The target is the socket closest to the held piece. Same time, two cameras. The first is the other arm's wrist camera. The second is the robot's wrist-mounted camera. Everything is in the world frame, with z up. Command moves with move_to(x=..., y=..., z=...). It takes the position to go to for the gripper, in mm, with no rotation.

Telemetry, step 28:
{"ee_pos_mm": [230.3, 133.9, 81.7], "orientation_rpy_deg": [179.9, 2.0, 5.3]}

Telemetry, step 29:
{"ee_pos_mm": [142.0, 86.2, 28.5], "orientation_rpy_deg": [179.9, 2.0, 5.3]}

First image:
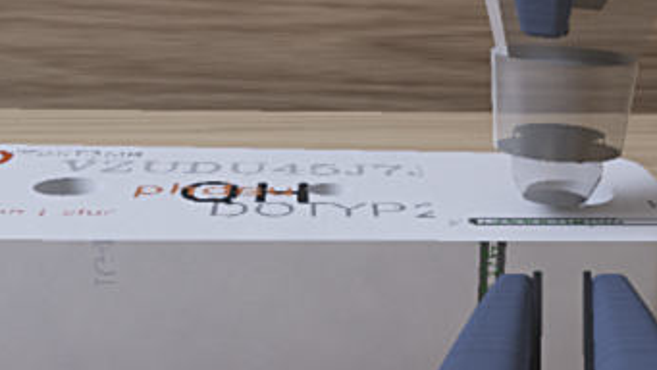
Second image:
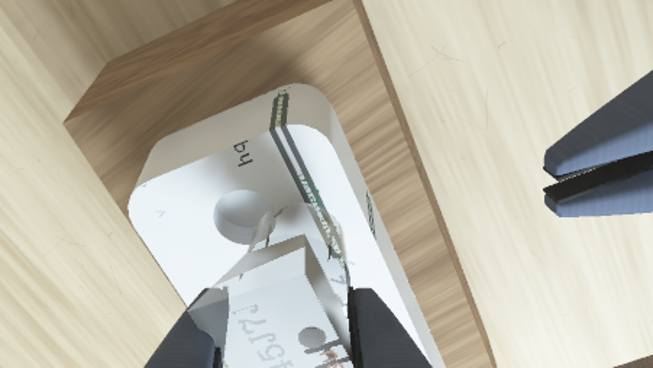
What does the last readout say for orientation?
[179.9, 2.0, 5.3]
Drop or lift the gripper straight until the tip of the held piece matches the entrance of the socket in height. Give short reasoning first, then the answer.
Now at [142.0, 86.2, 28.5]
Move by [0.0, 0.0, -3.0]
x: 142.0 + 0.0 = 142.0
y: 86.2 + 0.0 = 86.2
z: 28.5 - 3.0 = 25.5
Final answer: move_to(x=142.0, y=86.2, z=25.5)
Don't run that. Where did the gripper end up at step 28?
[230.3, 133.9, 81.7]
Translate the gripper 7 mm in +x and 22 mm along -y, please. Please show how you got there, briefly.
Now at [142.0, 86.2, 28.5]
Move by [7.0, -22.0, 0.0]
x: 142.0 + 7.0 = 149.0
y: 86.2 - 22.0 = 64.2
z: 28.5 + 0.0 = 28.5
Final answer: move_to(x=149.0, y=64.2, z=28.5)
